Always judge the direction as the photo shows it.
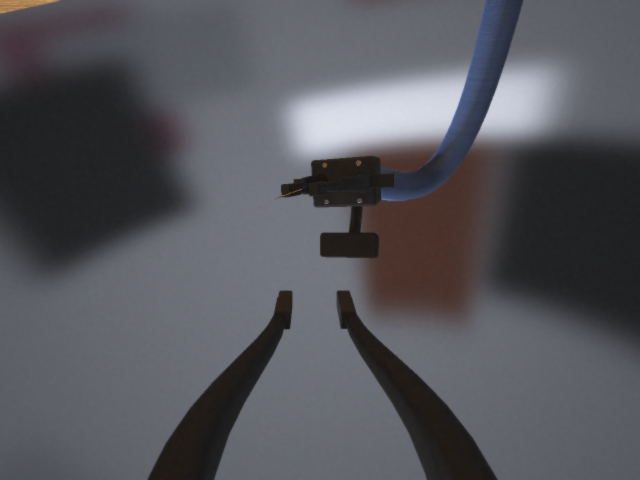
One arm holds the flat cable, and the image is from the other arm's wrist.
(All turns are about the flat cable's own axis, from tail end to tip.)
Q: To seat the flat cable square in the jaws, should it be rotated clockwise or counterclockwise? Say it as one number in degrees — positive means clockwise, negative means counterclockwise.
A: 15
